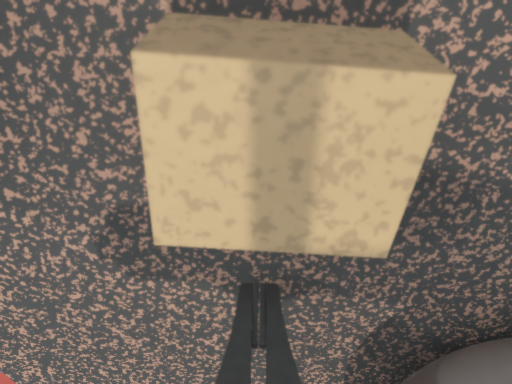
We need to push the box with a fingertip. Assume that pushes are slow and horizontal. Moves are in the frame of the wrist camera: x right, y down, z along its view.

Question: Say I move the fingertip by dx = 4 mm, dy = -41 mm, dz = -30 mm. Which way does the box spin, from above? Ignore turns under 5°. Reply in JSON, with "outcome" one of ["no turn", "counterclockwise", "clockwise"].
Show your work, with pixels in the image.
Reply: The push goes from [259, 285] to [272, 167].
In the image, it goes mostly up.
The center of mass is at [278, 137]. Projected to the push's height, it's at [277, 127].
The push's line passes through the center of mass.
Pushing up, through the center of mass, slides it with almost no turn.
Answer: {"outcome": "no turn"}
